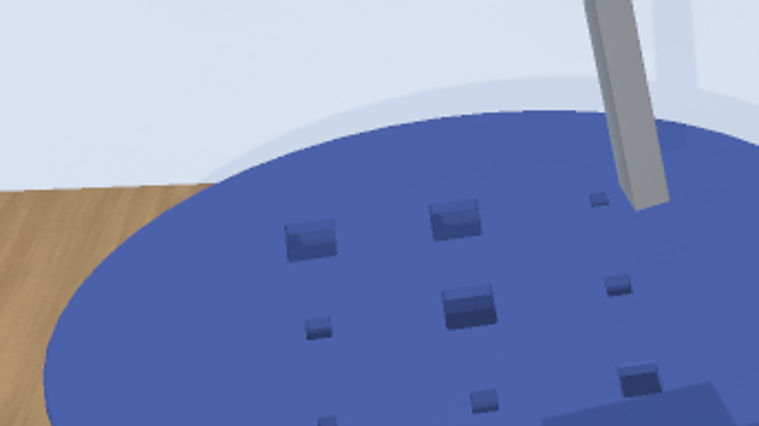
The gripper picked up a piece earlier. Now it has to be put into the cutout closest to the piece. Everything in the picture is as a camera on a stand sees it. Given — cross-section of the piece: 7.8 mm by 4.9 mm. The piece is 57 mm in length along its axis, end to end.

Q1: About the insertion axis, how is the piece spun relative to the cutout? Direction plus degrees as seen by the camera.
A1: CCW 9°
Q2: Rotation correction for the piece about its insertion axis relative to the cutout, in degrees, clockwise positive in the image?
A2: +9
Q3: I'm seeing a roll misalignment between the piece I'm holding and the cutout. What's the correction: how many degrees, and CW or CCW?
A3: 9° CW
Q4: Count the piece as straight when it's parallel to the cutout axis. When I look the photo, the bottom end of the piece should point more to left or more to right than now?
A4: left
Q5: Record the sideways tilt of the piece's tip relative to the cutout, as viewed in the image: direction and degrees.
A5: Right, 4°
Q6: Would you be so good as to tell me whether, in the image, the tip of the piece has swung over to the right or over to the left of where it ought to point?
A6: It has swung 4° over to the right.
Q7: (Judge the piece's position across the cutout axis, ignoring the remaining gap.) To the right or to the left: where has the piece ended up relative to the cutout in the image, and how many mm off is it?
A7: To the right, 3.3 mm
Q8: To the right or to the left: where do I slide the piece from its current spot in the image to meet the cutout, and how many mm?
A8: To the left, 3.3 mm
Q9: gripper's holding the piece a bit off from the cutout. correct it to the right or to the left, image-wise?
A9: to the left
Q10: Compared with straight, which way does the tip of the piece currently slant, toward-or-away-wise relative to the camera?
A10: Away from the camera
